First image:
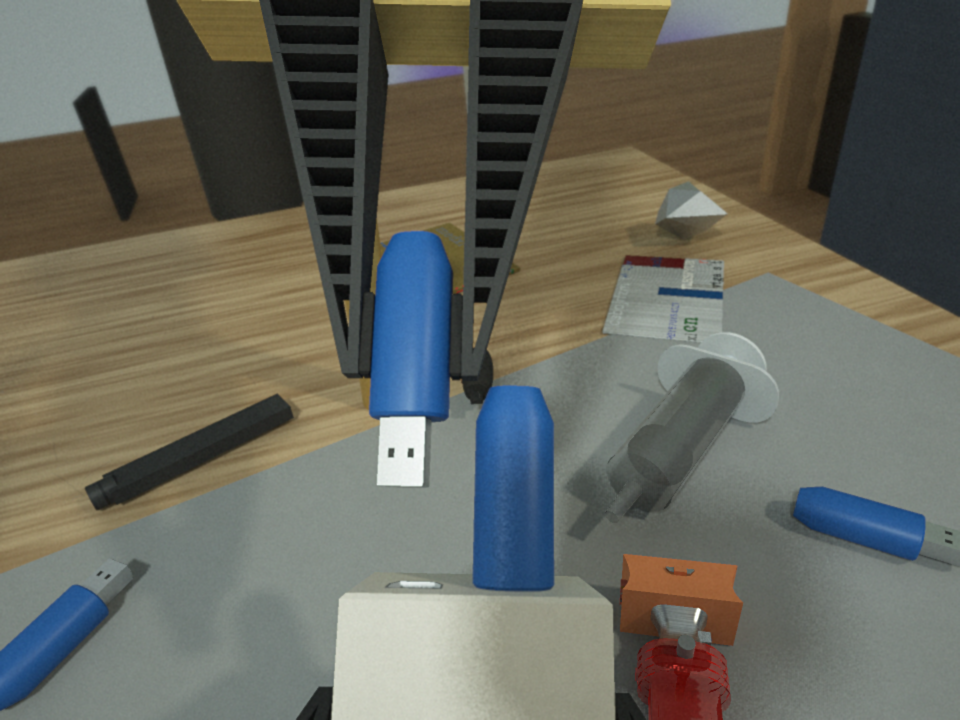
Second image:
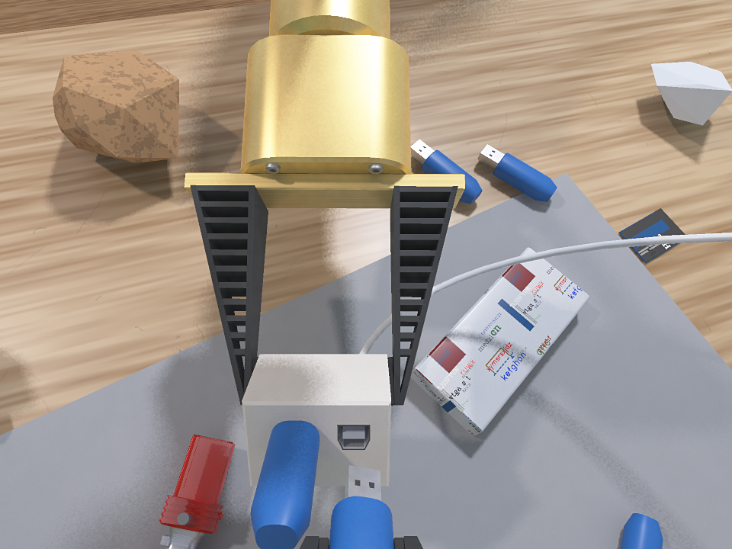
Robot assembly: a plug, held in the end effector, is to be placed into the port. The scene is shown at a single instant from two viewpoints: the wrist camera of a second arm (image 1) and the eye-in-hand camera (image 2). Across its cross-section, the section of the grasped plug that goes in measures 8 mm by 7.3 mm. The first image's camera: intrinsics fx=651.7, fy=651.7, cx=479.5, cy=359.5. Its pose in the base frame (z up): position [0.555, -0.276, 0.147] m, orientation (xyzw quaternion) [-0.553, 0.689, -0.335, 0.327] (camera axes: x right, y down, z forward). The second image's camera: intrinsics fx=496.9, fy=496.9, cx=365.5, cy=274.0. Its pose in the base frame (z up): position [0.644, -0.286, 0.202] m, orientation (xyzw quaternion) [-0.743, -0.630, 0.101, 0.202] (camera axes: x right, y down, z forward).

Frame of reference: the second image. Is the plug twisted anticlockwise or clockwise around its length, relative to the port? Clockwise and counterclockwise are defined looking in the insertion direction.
clockwise

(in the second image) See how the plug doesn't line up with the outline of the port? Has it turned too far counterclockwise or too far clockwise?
clockwise
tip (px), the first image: (406, 487)
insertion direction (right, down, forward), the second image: [-0.01, -0.36, 0.93]
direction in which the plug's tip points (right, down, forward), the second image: [-0.01, -0.36, 0.93]
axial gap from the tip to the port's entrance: 16.3 mm
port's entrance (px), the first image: (415, 584)
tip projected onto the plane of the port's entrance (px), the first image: (401, 584)
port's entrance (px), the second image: (353, 437)
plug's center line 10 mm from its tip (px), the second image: (361, 509)
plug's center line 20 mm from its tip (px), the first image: (411, 374)
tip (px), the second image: (361, 478)
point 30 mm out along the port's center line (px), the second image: (351, 523)

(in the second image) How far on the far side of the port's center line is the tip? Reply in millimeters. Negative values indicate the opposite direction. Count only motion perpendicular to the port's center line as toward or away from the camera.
-0.5
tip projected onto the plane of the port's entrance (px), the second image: (361, 436)
